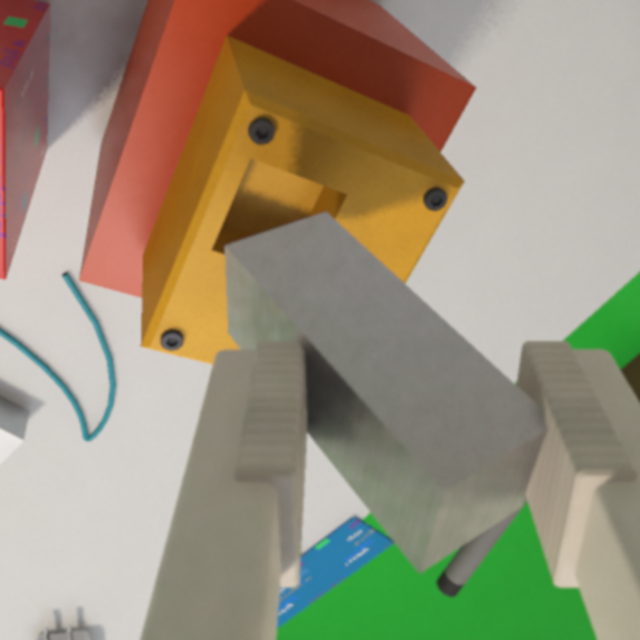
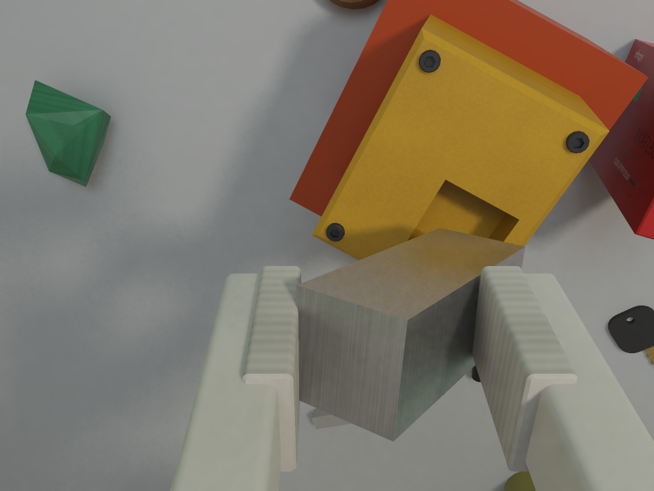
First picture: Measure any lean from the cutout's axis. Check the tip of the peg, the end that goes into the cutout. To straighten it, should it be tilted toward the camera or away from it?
Away from it
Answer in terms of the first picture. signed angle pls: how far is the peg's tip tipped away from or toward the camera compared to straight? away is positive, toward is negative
-14.7°
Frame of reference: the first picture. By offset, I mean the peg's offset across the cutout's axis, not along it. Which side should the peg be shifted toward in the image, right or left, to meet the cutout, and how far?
Right, 3.3 mm
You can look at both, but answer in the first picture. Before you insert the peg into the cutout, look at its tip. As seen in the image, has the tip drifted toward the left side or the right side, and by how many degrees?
The left side, 20.6 degrees
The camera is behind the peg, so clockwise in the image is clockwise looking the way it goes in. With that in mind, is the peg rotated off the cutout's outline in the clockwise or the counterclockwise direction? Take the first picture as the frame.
It's rotated off in the counterclockwise direction.
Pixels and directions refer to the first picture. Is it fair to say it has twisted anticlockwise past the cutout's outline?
Yes
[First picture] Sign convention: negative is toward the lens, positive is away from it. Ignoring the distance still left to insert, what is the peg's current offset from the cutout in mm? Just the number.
-2.3
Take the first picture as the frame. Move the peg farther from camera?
Yes
